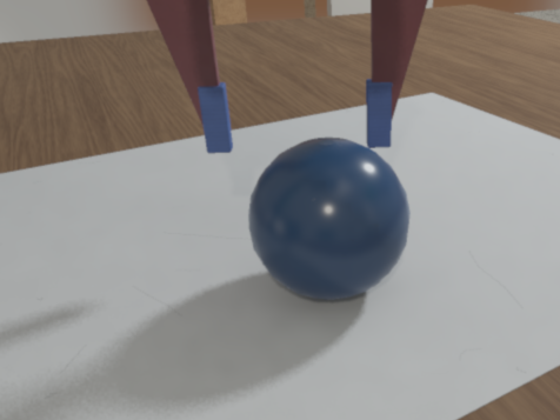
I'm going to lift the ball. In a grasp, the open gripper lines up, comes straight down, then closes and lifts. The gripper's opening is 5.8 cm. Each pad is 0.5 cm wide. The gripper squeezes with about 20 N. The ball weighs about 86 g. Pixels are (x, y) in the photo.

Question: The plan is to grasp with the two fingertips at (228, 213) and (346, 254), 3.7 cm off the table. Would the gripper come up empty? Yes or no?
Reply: Yes
